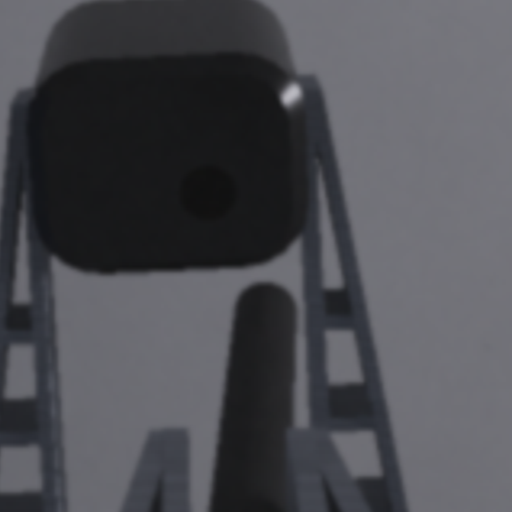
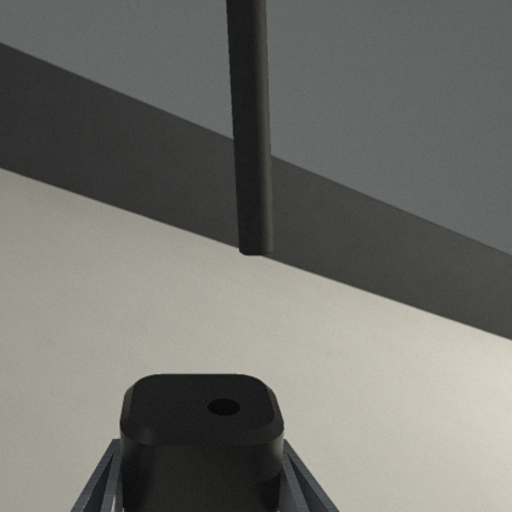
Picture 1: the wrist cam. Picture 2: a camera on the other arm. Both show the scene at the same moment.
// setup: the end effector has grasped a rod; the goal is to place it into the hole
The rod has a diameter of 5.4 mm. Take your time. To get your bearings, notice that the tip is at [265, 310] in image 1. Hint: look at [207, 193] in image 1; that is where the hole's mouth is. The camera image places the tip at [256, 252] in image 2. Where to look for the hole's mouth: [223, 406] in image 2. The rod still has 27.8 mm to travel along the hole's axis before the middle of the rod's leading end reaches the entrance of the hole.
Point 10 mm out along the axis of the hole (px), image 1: [210, 229]
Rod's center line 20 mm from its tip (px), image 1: [257, 414]
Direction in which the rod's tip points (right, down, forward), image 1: [0.11, -0.19, 0.98]
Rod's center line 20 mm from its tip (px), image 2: [250, 117]
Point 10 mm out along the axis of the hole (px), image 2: [225, 354]
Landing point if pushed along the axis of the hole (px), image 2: [248, 408]
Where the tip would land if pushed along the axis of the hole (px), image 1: [250, 195]

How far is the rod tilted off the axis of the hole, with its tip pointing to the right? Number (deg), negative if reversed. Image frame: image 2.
5.0

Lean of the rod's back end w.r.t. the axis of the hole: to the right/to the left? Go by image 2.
Left

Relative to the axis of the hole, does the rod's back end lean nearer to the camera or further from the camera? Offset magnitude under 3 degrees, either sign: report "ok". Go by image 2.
ok

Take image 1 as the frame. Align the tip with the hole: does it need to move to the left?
Yes

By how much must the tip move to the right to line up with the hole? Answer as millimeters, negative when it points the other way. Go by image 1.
-4.3
